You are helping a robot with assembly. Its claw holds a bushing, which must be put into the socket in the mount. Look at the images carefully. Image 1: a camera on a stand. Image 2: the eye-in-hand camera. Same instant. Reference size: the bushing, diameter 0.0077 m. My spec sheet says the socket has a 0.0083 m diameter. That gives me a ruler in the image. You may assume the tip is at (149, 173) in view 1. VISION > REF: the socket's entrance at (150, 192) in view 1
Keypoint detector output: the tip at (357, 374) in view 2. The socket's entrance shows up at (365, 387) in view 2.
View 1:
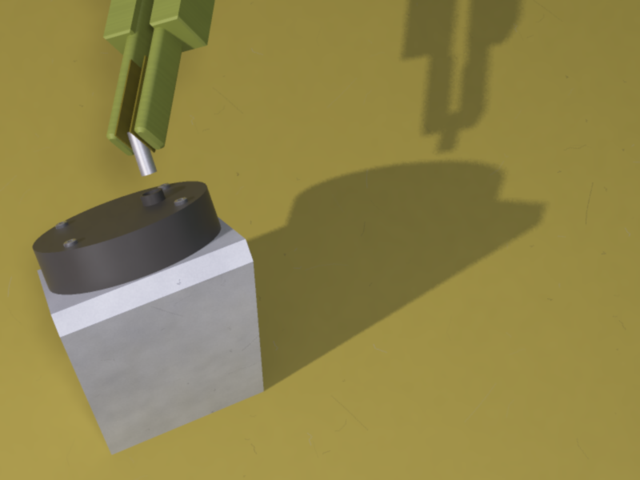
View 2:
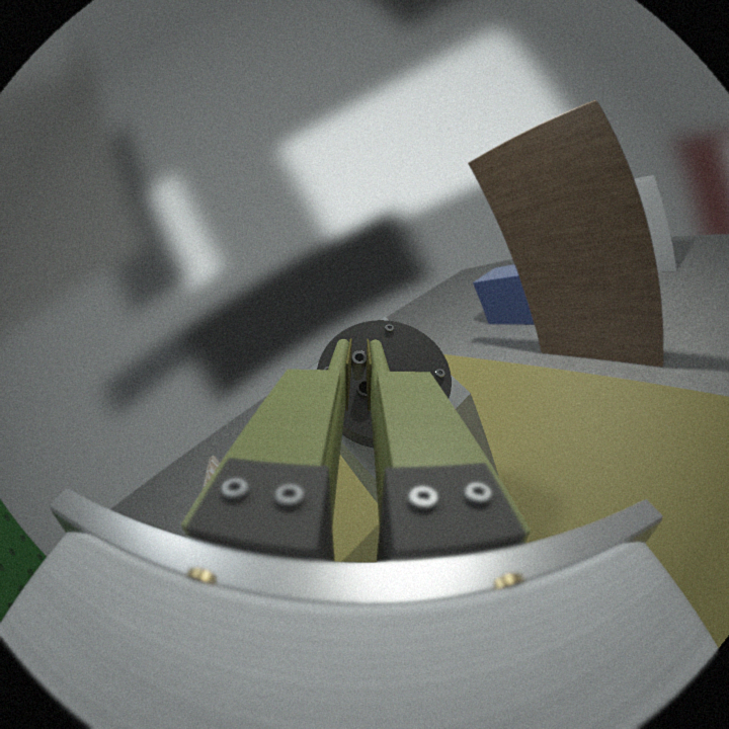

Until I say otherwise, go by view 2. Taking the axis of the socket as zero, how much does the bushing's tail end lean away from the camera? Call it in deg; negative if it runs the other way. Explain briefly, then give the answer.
If it were straight, the bushing would be seen about 29° from end-on
It's seen about 23° from end-on
Its tail end leans 29 - 23 = 6° nearer to the camera, so its tip points further from the camera
=> -6
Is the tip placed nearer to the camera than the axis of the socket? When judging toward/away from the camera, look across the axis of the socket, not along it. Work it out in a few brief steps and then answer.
View 2: tip at (357, 374), socket at (365, 387)
View 1: tip at (149, 173), socket at (150, 192)
Let g be the gap along the axis, d the offset away from view 2's camera, and s the offset to the right in view 2
s ≈ -5.3 mm
In view 2 it looks 7.0 mm out along the axis: 0.45 g + 0.89 d + 0.03 s = 7.0
In view 1 it looks 8.5 mm out along the axis: 0.98 g - 0.15 d + 0.12 s = 8.5
Solving: g = 9.8 mm, d = 3.1 mm
=> no
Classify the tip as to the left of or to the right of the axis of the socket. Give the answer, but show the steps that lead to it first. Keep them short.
Tip at (357, 374), socket at (365, 387)
Gap along the axis ≈ 9.7 mm
Pushed straight in, it lands at (357, 382)
Its miss has a component of 9.0 px to the left
Scale that way ≈ 1.68 px/mm
Offset = 9.0 / 1.68 = 5.4 mm
=> left
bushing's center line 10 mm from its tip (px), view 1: (142, 153)
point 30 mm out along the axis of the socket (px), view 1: (129, 133)
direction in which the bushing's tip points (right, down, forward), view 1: [0.30, 0.94, 0.16]
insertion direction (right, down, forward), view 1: [0.30, 0.92, 0.27]
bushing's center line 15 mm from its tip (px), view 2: (358, 362)
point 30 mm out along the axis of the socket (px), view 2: (367, 360)
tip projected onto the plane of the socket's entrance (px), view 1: (156, 192)
